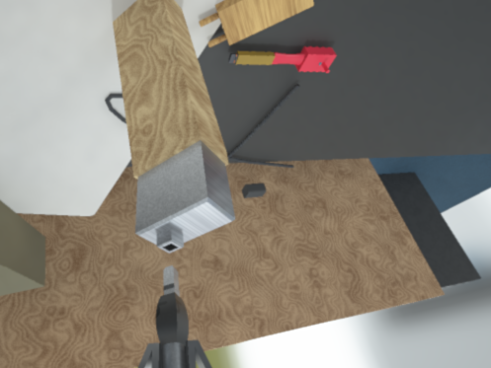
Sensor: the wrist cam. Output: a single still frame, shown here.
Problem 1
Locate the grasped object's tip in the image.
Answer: (170, 267)
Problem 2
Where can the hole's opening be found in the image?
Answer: (170, 247)
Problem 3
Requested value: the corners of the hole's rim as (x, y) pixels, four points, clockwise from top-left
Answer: (162, 247), (171, 243), (178, 247), (169, 251)
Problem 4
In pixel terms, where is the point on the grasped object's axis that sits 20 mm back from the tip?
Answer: (172, 318)
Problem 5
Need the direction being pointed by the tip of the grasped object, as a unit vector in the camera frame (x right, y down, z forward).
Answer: [-0.09, -0.71, 0.69]
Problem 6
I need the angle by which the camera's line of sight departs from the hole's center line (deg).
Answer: 61.4
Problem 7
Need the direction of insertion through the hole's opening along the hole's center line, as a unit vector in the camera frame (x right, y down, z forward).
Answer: [-0.08, -0.77, 0.63]
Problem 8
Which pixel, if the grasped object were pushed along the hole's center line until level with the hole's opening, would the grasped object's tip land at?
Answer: (170, 247)
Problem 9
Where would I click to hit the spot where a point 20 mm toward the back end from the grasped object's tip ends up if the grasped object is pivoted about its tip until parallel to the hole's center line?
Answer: (172, 320)
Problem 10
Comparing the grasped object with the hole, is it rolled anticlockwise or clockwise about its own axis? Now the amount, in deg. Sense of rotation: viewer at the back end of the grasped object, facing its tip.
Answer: Hard to tell from this view: somewhere between 52.0° clockwise and 9.0° clockwise. I'd look again from closer, or from another side.
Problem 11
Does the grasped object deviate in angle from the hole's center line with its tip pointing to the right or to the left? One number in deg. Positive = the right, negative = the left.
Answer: -0.1
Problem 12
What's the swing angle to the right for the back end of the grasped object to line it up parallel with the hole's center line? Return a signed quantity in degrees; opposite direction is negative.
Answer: -0.1
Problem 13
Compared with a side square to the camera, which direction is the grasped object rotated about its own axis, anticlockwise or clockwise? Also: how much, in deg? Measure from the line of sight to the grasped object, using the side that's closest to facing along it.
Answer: Hard to tell from this view: somewhere between 19.0° anticlockwise and 62.0° anticlockwise. A closer look or another angle would help.
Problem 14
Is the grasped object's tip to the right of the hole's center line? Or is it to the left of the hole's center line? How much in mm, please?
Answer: 0 mm
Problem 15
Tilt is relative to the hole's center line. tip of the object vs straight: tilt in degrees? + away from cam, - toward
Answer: +4.9°
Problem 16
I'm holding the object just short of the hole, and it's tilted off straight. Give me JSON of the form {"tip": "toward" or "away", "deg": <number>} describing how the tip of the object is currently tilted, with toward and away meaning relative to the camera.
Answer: {"tip": "away", "deg": 4.9}
